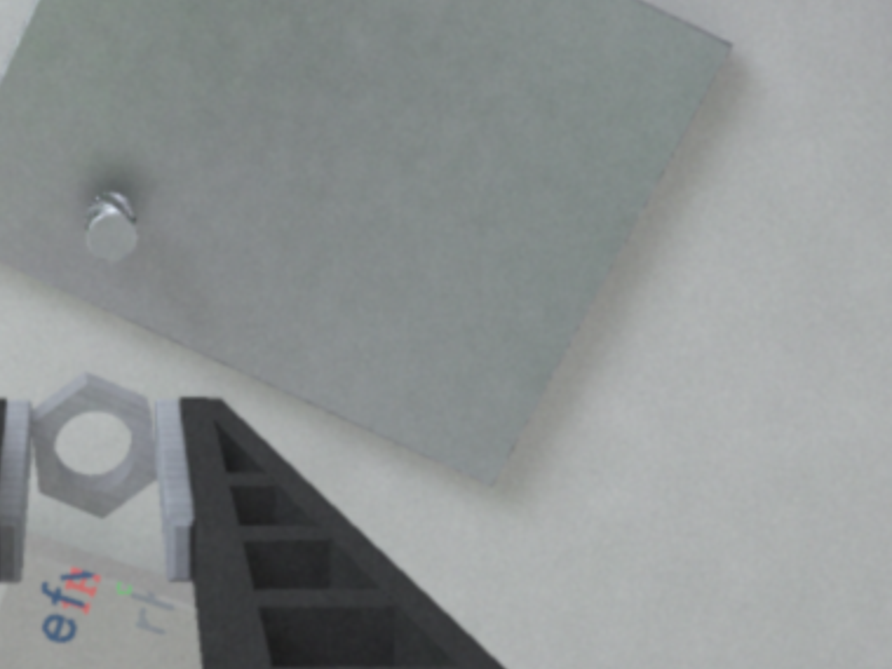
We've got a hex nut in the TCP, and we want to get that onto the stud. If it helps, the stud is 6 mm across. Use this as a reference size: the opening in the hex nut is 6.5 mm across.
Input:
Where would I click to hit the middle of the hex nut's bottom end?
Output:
[92, 436]
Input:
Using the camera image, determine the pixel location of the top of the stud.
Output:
[111, 237]
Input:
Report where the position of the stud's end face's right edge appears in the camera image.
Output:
[137, 237]
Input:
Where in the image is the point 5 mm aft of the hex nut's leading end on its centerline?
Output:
[94, 451]
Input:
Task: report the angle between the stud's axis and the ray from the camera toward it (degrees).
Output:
14°
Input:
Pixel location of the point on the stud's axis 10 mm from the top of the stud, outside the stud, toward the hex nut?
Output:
[112, 259]
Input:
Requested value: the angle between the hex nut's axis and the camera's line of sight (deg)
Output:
14°
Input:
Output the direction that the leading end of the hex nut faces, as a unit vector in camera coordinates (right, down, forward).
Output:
[-0.03, -0.10, 0.99]
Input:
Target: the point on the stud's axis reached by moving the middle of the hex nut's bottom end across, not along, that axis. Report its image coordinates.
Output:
[121, 431]
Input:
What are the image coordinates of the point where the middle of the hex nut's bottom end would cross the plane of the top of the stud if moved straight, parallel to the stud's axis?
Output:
[91, 241]
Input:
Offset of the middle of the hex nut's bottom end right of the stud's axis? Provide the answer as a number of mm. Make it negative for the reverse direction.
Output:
-2
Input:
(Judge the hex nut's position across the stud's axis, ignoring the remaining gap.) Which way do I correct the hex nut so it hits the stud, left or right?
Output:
right
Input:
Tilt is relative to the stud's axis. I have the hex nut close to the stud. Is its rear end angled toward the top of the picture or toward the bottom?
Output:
Top
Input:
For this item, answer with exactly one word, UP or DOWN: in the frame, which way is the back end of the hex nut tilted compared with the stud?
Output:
UP
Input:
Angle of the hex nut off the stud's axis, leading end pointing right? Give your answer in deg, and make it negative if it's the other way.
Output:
-2
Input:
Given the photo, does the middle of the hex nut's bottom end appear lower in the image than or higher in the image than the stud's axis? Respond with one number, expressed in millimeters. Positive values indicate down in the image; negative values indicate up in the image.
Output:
0
